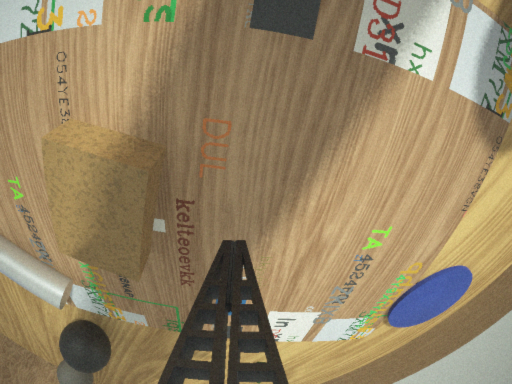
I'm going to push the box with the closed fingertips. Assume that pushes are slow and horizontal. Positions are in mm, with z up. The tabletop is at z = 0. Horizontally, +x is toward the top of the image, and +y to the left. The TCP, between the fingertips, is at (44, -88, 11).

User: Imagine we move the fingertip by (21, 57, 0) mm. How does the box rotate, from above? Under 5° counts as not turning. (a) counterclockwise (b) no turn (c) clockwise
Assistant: b
